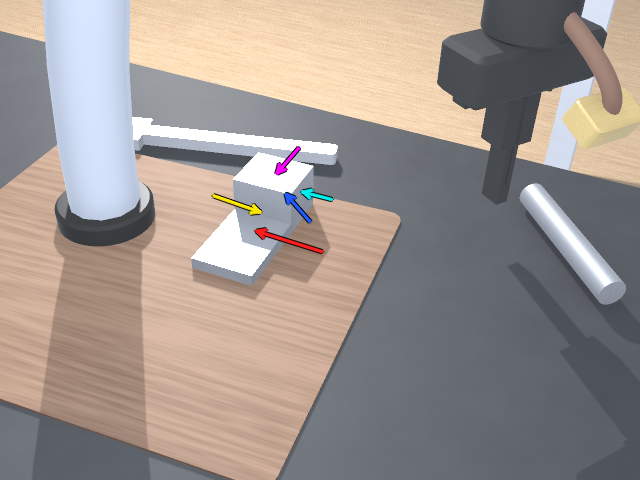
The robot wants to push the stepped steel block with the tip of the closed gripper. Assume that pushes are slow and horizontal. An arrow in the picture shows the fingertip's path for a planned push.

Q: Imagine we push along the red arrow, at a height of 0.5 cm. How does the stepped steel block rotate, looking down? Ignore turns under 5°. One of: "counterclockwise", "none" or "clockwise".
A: clockwise
